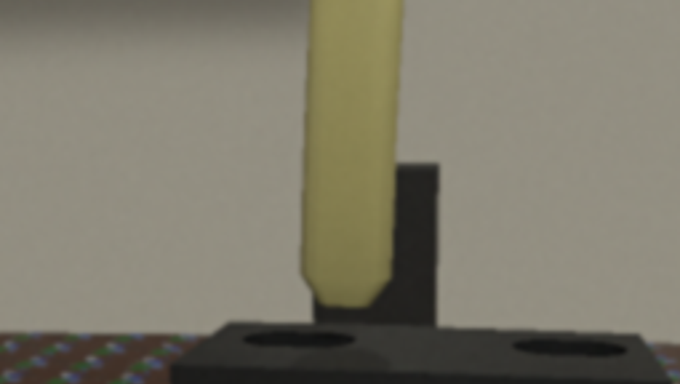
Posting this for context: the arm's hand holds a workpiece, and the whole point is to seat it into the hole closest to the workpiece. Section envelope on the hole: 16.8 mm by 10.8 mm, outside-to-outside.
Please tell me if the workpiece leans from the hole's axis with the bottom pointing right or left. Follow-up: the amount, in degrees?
left, 1 deg
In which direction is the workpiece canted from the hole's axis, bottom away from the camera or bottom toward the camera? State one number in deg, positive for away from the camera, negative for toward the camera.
4
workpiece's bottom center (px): (344, 302)
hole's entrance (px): (299, 339)
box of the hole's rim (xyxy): [242, 331, 356, 347]
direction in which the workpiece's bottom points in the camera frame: [-0.06, 0.95, 0.30]
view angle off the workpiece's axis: 76 deg
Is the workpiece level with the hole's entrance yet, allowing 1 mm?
no
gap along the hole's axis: 5.4 mm
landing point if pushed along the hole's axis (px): (344, 339)
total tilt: 4 deg
